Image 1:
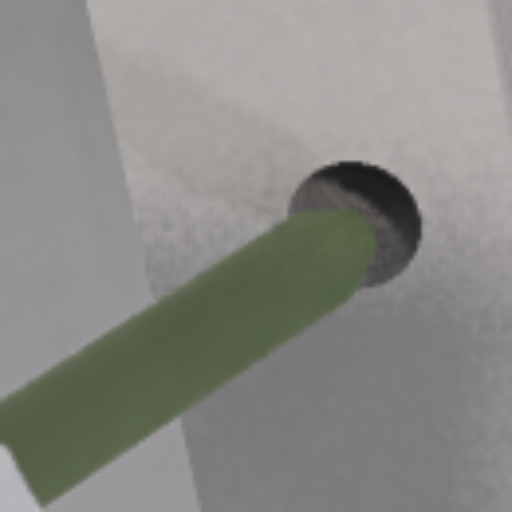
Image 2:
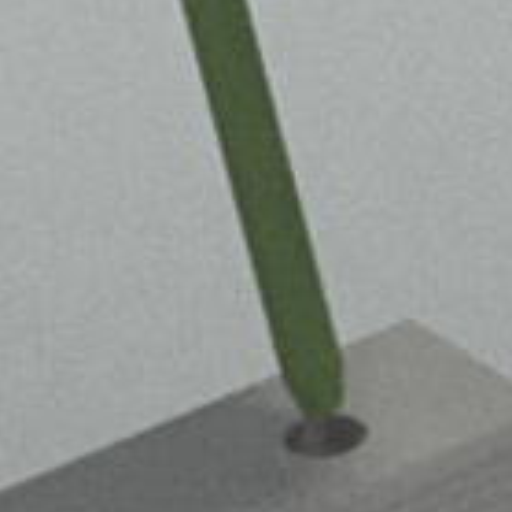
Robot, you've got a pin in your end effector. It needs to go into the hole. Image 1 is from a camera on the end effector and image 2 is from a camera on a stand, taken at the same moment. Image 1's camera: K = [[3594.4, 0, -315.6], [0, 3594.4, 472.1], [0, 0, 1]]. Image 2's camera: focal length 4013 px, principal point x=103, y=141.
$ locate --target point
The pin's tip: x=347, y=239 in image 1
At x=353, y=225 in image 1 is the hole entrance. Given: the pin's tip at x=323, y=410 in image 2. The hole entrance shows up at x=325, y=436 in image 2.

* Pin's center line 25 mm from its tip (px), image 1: x=89, y=409
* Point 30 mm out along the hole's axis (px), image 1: x=247, y=444
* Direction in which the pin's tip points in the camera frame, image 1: [0.63, -0.37, 0.68]
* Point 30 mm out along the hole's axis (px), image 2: x=285, y=116
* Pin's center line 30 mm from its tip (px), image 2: x=231, y=66
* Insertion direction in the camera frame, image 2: [0.13, 0.89, 0.43]
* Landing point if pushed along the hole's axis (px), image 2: x=326, y=436
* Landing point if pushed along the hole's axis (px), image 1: x=355, y=223
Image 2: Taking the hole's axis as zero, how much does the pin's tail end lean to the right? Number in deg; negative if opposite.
-7.8
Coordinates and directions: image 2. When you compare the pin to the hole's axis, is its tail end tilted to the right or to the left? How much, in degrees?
Left, 7.8 degrees
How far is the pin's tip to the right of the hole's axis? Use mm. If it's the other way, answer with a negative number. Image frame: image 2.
0.1
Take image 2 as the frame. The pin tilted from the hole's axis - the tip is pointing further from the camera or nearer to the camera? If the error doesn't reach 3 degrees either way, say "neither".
Nearer
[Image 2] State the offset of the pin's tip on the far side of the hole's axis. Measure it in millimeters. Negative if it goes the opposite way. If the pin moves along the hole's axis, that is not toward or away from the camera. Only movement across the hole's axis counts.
0.0
